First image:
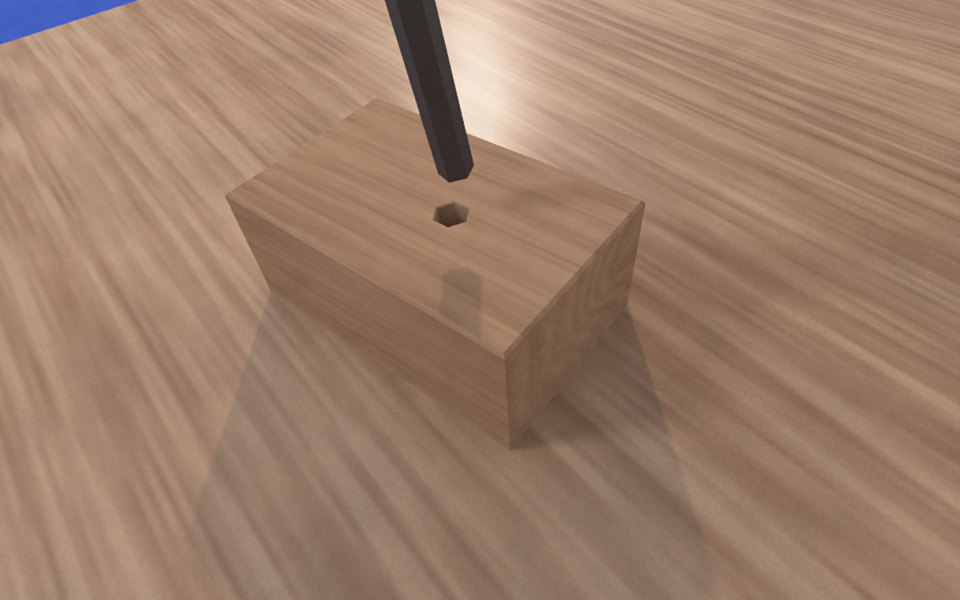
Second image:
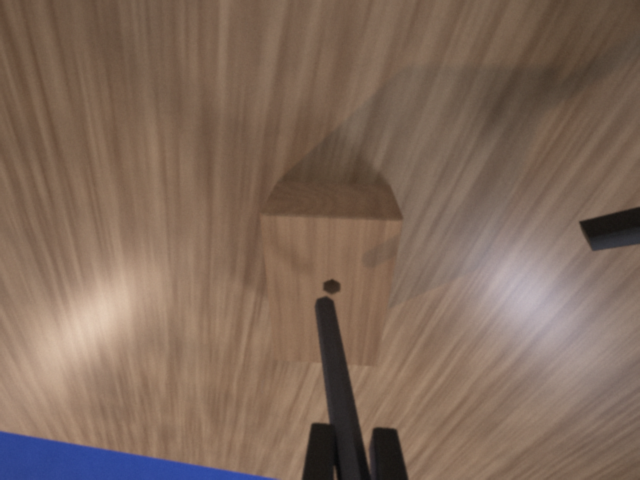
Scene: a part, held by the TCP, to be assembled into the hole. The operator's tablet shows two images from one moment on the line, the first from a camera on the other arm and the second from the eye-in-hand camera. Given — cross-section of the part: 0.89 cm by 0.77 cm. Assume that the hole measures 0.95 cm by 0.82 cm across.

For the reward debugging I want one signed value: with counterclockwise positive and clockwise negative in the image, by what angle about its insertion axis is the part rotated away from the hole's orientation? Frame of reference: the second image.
-13.6°
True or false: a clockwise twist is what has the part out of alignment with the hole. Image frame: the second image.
True
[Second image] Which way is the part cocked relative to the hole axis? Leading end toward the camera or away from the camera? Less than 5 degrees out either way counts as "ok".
ok
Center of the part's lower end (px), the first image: x=456, y=169
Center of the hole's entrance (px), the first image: x=451, y=213
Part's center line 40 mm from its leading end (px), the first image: x=412, y=10
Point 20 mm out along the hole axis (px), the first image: x=442, y=145
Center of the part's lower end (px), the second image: x=324, y=303
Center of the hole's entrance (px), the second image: x=331, y=287
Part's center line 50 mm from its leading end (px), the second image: x=344, y=421
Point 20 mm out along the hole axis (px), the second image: x=330, y=318
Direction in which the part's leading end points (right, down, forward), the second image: [-0.11, -0.51, 0.85]
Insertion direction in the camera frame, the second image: [0.06, -0.52, 0.85]
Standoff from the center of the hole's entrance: 12 mm
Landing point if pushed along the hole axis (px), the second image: x=325, y=286
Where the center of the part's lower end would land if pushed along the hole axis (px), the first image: x=460, y=207
